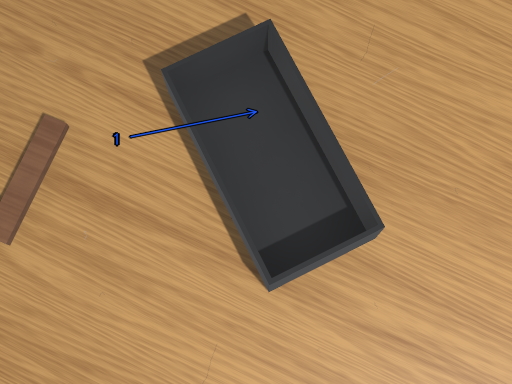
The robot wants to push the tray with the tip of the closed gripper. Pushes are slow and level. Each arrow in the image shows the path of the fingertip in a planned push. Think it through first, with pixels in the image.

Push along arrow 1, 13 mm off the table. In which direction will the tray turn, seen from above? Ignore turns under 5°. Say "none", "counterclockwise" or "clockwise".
Center of mass: [269, 157]
Path: [130, 136] to [256, 111]
Looking along the push, its line passes 45 mm left of the center of mass.
Pushing on the left turns it clockwise.
Answer: clockwise
